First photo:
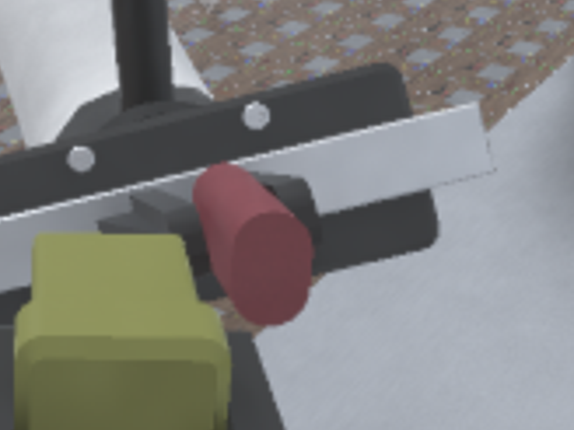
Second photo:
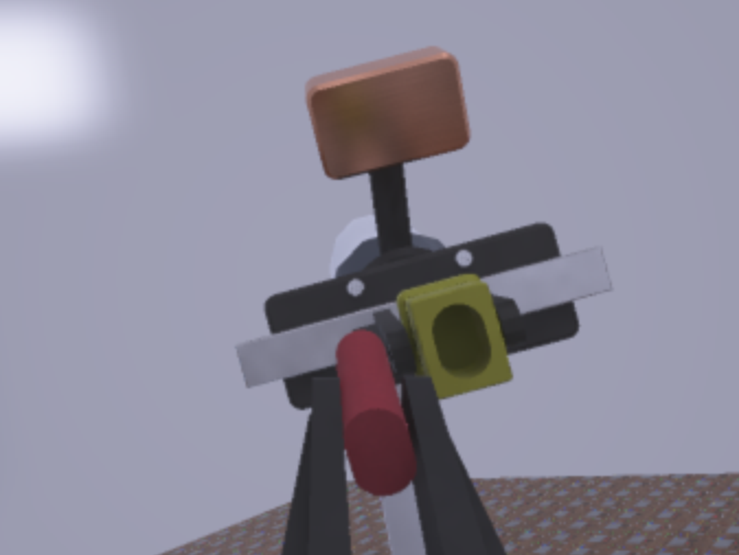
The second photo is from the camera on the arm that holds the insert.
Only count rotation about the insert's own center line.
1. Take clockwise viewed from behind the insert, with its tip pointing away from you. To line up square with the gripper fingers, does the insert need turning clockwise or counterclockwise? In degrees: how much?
15.3 degrees clockwise
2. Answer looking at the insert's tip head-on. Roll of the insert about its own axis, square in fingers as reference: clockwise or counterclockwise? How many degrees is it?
15.3 degrees clockwise
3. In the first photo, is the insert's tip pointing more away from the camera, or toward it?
toward
